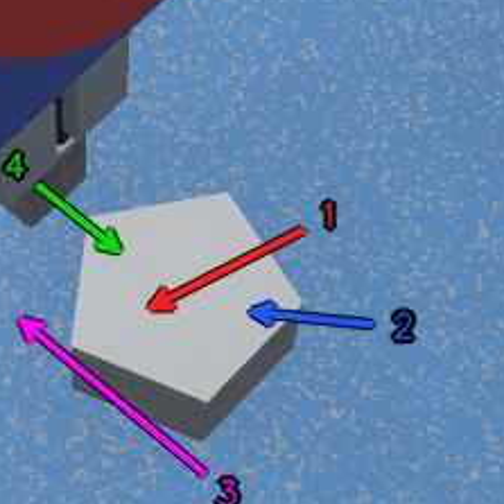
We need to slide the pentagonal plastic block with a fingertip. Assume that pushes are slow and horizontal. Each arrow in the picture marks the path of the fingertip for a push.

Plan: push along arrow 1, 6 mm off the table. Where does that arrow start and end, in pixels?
From (301, 230) to (152, 306)

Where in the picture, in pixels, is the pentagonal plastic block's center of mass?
(177, 313)

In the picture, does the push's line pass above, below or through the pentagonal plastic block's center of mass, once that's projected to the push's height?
Above it

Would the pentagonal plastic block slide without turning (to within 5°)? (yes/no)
no
